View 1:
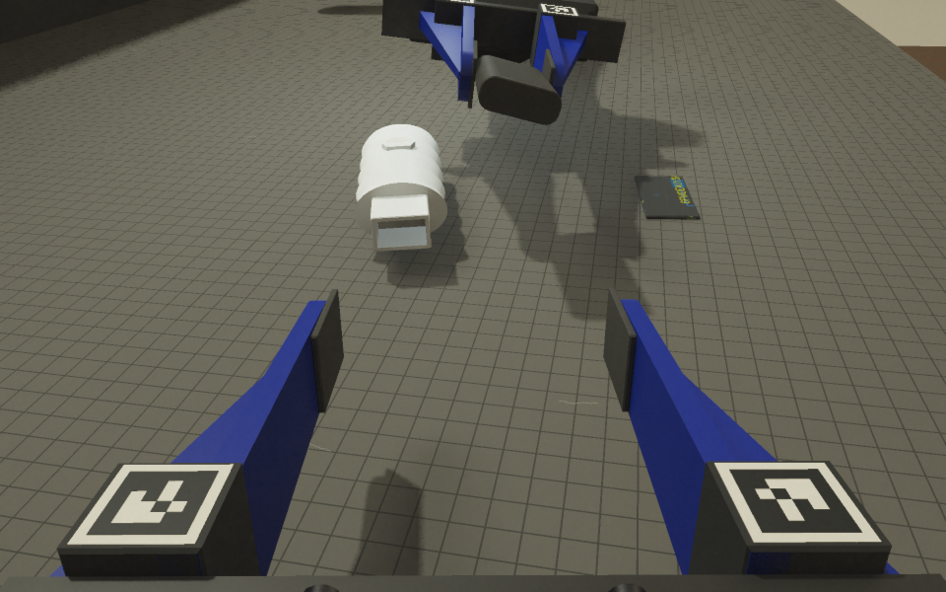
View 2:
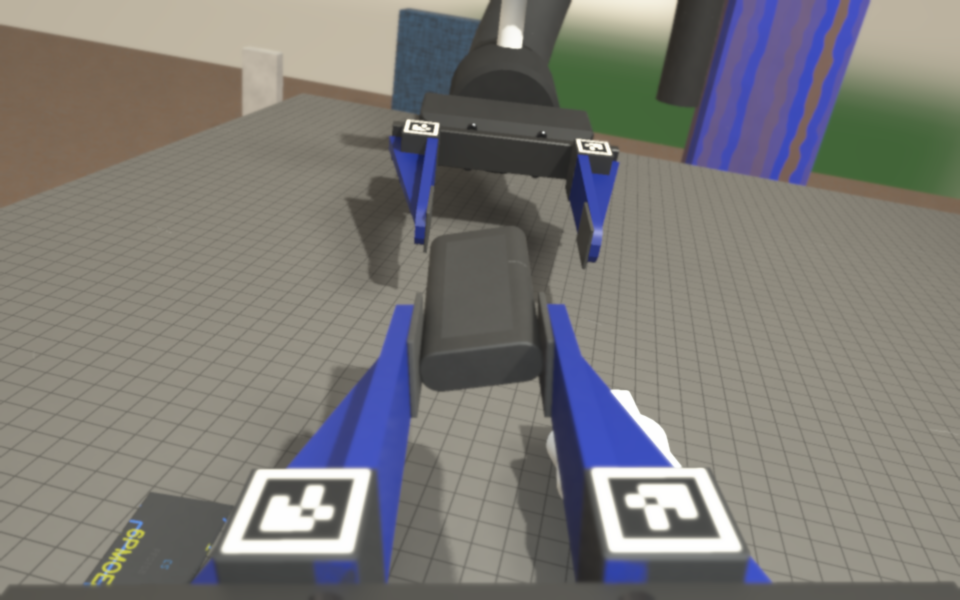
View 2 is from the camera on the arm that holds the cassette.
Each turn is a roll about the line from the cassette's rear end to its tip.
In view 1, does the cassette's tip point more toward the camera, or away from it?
toward
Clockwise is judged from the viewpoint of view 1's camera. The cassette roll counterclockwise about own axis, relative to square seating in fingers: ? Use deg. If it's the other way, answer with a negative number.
-8.1
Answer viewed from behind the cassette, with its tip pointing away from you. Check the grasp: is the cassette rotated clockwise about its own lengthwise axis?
no
